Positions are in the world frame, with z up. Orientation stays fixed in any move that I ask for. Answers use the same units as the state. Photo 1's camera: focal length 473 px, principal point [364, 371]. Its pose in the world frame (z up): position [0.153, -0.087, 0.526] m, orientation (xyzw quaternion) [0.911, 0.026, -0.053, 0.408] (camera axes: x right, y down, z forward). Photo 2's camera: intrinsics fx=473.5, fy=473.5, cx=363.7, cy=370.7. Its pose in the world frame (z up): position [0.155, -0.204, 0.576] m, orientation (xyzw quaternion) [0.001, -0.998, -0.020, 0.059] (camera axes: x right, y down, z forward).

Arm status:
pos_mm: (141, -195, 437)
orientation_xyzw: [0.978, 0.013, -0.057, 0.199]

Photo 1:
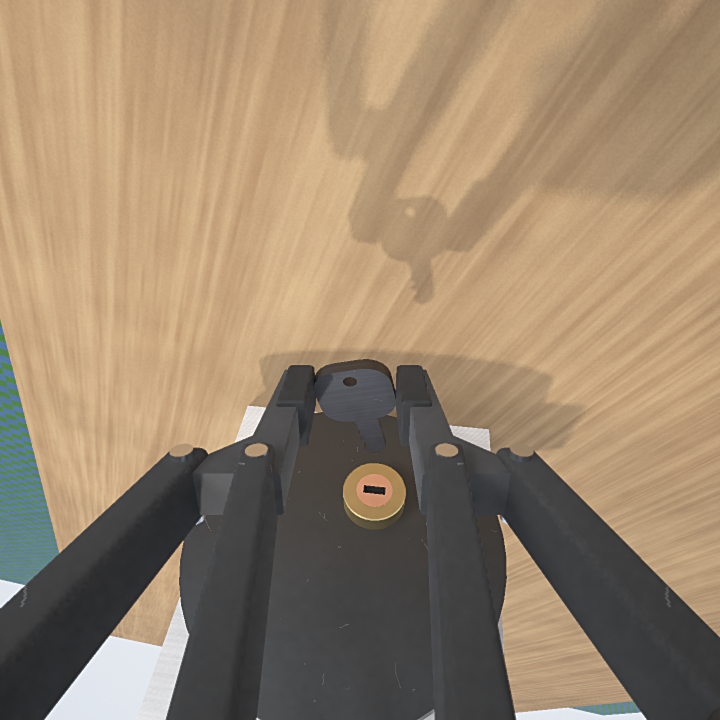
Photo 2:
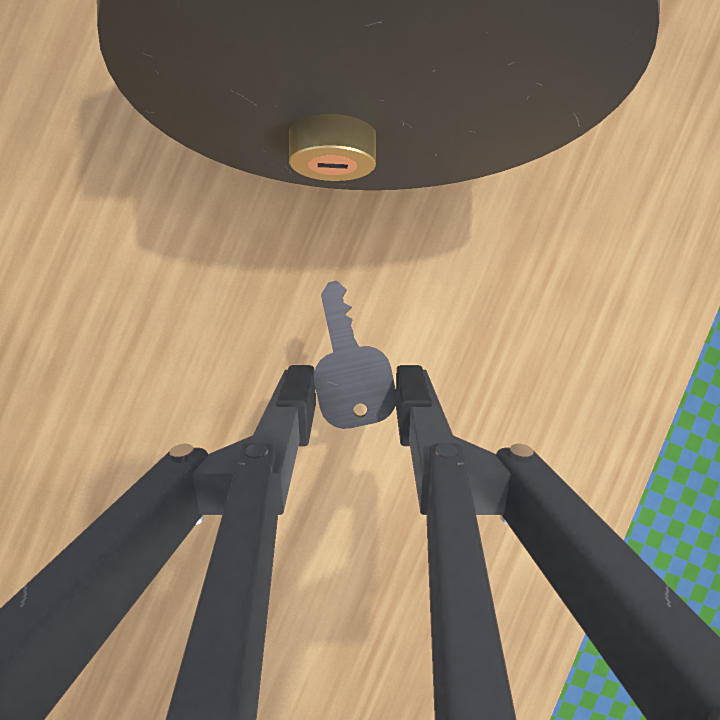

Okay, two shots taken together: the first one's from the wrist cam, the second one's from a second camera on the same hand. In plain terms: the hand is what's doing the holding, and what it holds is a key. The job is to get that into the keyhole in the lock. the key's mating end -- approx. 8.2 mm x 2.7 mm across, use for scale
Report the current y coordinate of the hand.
-195 mm
